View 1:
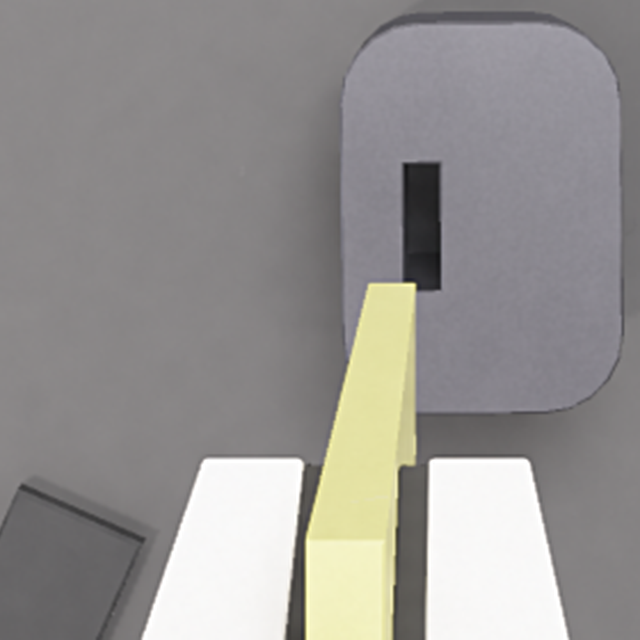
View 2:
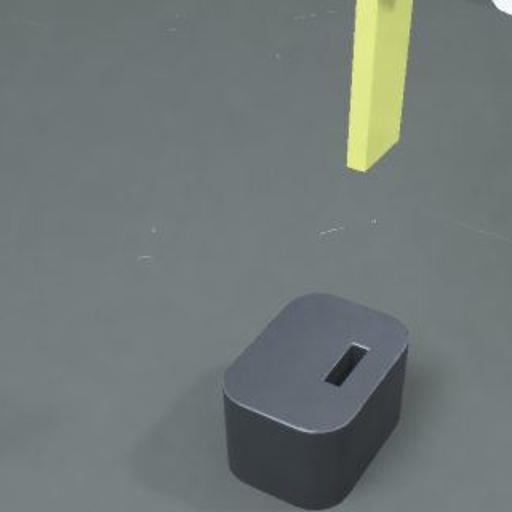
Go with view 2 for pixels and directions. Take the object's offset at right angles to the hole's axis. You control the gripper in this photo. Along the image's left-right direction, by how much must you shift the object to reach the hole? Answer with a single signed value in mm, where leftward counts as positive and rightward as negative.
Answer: +3.2 mm
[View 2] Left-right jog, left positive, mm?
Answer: 3.2 mm
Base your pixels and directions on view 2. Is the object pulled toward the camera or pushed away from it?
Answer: pushed
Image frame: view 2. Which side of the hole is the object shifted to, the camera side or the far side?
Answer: The far side, 1.8 mm.
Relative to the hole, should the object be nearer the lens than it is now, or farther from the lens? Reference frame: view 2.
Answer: Nearer
